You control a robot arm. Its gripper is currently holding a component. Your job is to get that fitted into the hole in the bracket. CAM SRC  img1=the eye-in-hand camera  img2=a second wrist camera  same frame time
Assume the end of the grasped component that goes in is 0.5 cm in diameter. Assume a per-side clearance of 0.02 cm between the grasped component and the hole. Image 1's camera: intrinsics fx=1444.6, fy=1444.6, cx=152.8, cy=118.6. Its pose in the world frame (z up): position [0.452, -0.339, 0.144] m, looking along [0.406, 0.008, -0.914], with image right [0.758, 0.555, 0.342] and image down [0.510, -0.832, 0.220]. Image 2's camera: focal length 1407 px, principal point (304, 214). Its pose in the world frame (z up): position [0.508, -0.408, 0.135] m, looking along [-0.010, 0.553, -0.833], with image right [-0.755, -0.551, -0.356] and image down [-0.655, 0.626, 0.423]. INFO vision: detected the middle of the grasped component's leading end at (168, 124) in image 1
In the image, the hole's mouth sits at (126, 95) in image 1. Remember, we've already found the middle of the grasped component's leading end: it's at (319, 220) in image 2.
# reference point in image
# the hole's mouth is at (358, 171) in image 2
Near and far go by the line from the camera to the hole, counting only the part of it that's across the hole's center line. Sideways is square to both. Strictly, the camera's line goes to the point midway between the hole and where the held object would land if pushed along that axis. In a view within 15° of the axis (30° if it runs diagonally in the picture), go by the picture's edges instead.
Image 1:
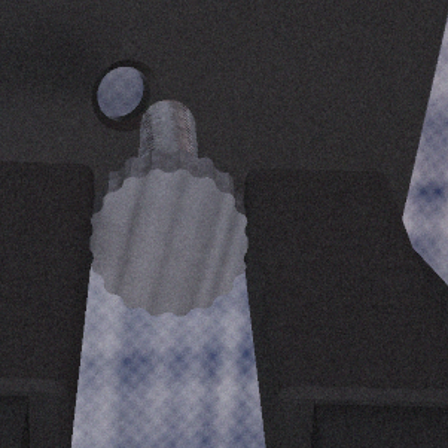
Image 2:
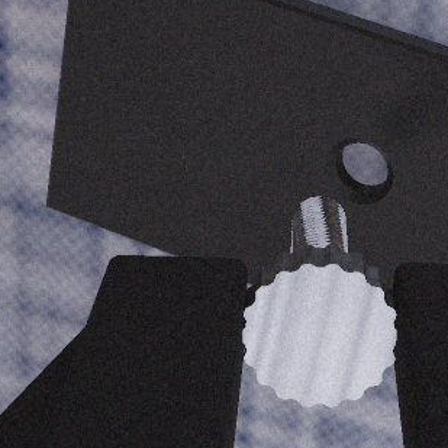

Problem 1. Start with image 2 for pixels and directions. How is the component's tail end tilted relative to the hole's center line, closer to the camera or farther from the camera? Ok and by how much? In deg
closer, 17°
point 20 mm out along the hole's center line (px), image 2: (284, 263)
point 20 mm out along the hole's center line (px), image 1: (204, 144)
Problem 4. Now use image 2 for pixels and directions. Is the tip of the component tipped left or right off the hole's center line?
left
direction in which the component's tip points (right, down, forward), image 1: [0.01, -0.35, 0.94]
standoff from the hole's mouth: 11.6 mm
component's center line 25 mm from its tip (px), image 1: (168, 243)
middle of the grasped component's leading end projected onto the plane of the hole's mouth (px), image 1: (126, 97)
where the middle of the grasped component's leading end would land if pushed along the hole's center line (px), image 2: (359, 170)
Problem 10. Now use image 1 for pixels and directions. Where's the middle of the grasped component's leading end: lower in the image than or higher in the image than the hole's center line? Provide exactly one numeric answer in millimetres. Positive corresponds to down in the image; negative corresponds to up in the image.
0.2
